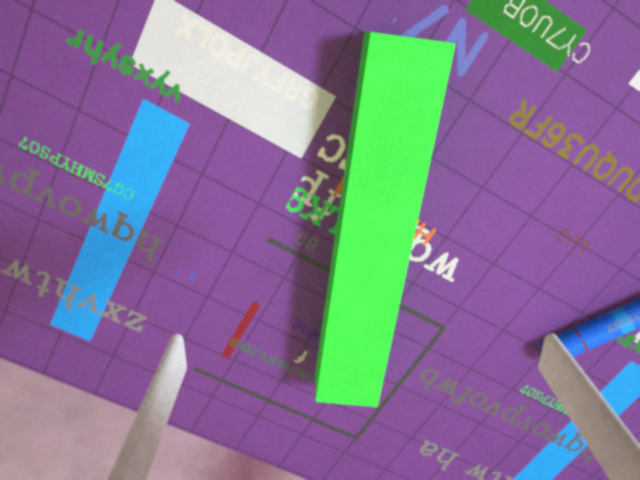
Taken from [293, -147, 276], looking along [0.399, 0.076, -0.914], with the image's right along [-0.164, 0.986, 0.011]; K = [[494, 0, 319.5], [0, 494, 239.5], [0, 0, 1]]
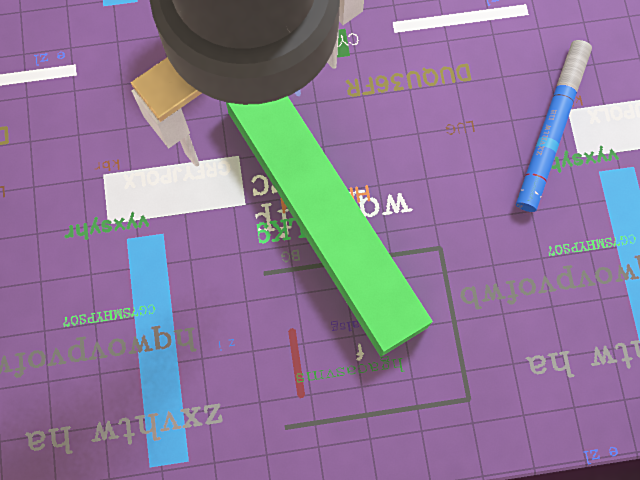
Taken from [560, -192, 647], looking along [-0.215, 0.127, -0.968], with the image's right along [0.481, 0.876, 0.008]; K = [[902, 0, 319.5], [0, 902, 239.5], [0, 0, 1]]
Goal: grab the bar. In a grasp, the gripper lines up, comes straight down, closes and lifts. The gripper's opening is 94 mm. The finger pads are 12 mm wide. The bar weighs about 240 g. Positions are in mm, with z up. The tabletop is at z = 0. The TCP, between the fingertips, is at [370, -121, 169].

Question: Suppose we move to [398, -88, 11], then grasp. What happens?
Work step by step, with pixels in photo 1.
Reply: Open fingertips: [305, 232] and [466, 233]
Their height above the table: 11 mm
Way in: clear.
The fingers overlap it by 19 mm from their tips.
Width at the pads: 40 mm
Once gripped, the pads press on it about 5° from head-on.
Weight: about 240 g
Center of mass: [371, 239], 3 mm horizontally from the middle of where it's gripped
The pads can hold that.
Answer: It's held firmly, and lifts cleanly.
